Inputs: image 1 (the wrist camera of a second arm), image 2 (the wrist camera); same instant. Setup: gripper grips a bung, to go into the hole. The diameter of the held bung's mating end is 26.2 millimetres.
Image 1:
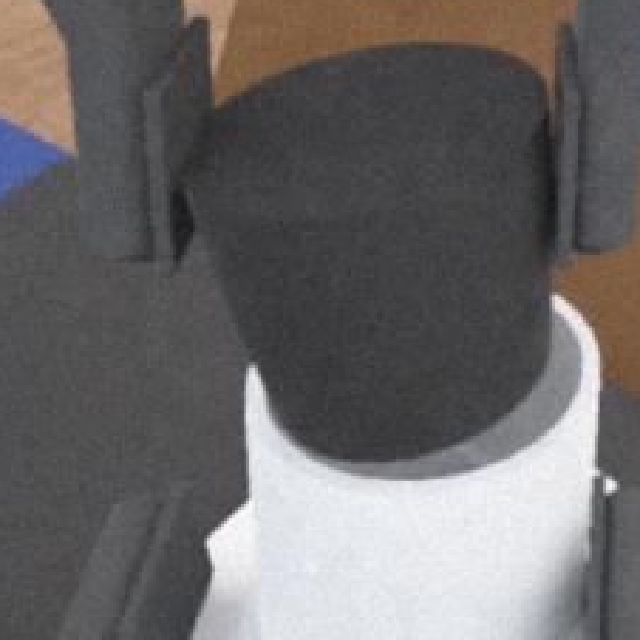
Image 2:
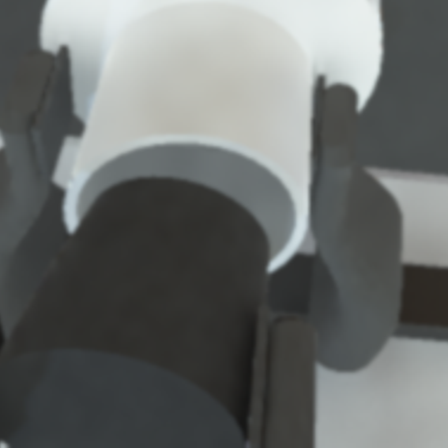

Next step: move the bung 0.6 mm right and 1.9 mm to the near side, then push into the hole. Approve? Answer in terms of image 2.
No. Tilt the bung's rear end 9° right, pivoting on its leading end. Then make that move, and guide it straight in.

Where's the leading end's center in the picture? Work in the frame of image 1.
[416, 360]

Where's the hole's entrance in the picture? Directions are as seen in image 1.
[428, 364]

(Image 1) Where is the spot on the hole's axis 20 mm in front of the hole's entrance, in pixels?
[430, 161]

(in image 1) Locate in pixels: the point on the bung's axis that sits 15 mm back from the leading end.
[387, 208]

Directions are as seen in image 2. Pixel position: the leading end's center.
[178, 240]

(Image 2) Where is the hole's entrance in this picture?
[187, 217]

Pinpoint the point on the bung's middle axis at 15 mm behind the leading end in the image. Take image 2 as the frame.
[138, 354]

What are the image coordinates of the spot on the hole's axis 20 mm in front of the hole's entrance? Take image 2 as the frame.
[162, 372]

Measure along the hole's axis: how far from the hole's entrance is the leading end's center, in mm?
1.9 mm

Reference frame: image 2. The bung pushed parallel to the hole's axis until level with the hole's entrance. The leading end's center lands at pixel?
[180, 227]

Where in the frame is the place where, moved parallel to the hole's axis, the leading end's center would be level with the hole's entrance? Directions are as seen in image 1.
[416, 378]
